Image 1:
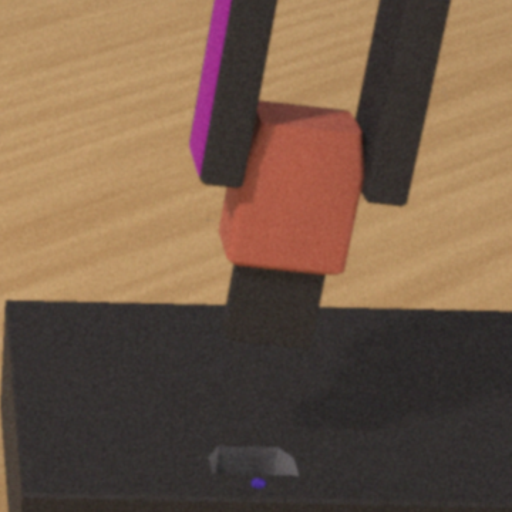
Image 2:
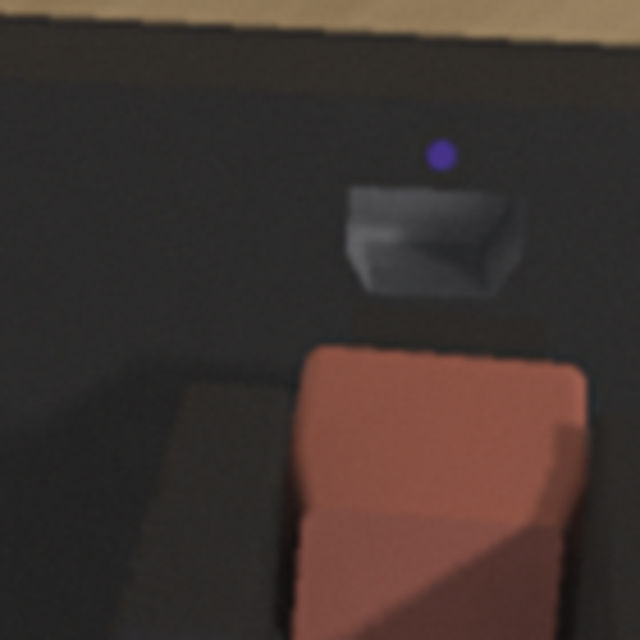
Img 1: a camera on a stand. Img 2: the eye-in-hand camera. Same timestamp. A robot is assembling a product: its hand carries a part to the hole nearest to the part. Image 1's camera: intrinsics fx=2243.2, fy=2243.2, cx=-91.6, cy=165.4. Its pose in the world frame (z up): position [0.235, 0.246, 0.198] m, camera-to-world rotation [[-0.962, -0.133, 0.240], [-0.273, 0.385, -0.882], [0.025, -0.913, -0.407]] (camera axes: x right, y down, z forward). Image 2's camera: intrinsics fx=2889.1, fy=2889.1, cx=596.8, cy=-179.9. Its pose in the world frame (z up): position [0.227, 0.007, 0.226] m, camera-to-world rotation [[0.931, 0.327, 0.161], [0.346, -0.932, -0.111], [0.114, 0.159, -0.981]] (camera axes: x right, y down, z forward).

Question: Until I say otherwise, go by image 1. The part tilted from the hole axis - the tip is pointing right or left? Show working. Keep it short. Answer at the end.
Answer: Tip at [264, 333]
30 mm back along its center line: [301, 146]
If it were straight, that would be at [283, 147]
The difference has a component of 17.6 px right
At about 7.11 px/mm, that's 17.6 / 7.11 = 2.5 mm
Its back end leans asin(2.5 / 30) = 5° that way, so its tip points left
So: Left

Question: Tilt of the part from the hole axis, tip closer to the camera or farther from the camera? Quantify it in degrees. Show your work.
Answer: If it were straight, the part would be seen about 62° from end-on
It's seen about 66° from end-on
Its back end leans 66 - 62 = 4° farther from the camera, so its tip points closer to the camera
So: 4 deg closer

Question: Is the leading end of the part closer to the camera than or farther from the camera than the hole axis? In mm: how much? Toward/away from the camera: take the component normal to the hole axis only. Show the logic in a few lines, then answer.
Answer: Image 1: tip at [264, 333], hole at [251, 460]
Image 2: tip at [446, 364], hole at [435, 243]
Let g be the gap along the axis, d the offset away from image 1's camera, and s the offset to the right in image 1
s ≈ 0.0 mm
In image 1 it looks 18.7 mm out along the axis: 0.86 g + 0.51 d = 18.7
In image 2 it looks 8.0 mm out along the axis: 0.31 g + 0.86 d - 0.41 s = 8.0
Solving: g = 20.6 mm, d = 1.9 mm
So: 1.9 mm farther
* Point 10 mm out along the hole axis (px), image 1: [257, 402]
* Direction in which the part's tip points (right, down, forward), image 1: [-0.12, 0.92, 0.37]
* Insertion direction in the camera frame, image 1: [-0.03, 0.91, 0.41]
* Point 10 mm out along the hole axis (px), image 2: [443, 286]
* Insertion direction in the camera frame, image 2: [-0.11, -0.16, 0.98]
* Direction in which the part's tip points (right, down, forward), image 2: [-0.02, -0.19, 0.98]
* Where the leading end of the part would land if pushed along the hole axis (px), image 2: [429, 268]
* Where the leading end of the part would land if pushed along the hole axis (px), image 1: [252, 453]

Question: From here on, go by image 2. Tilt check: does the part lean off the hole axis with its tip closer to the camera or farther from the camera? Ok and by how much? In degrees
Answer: 1 deg closer
